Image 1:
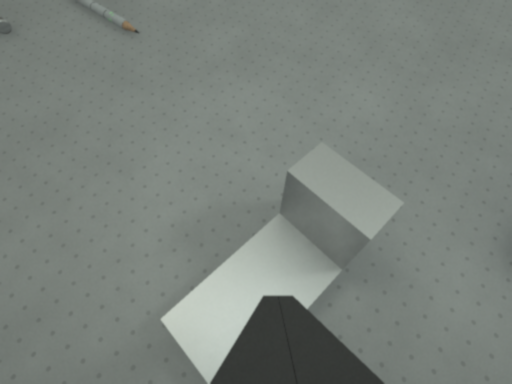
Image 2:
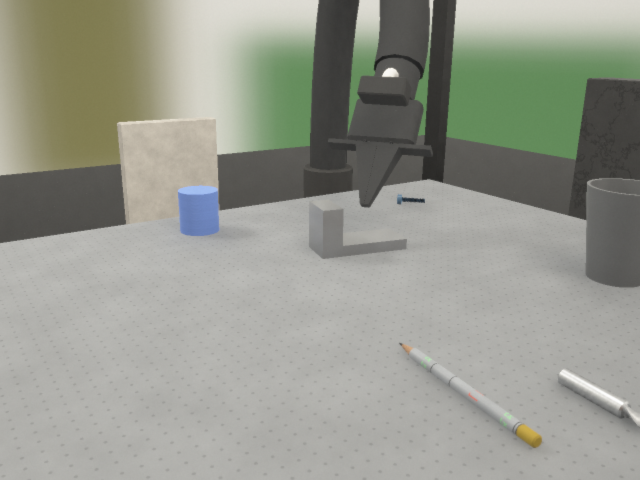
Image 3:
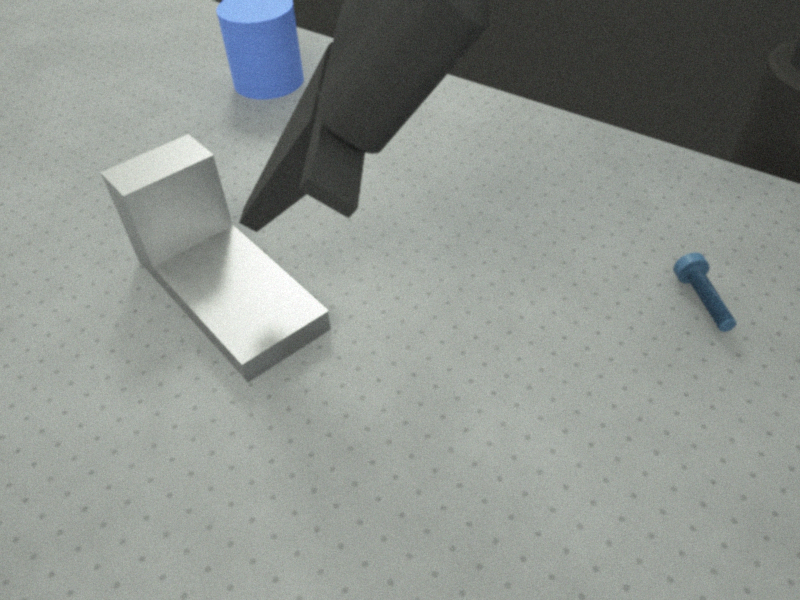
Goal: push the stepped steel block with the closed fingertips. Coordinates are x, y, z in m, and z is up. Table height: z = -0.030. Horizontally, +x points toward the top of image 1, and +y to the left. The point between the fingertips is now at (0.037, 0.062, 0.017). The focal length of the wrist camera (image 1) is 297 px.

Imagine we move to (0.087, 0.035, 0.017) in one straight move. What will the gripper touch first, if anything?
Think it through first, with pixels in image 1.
Path of the gripper's tip: (277, 304) to (331, 192)
Height above the table: 0.047 m to 0.047 m
After 0.039 m, a finger hits the stepped steel block at (329, 214).
Answer: The stepped steel block

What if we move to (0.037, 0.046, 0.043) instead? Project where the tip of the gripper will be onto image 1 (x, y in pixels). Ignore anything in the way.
(336, 289)

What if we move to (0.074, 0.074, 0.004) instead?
(248, 228)
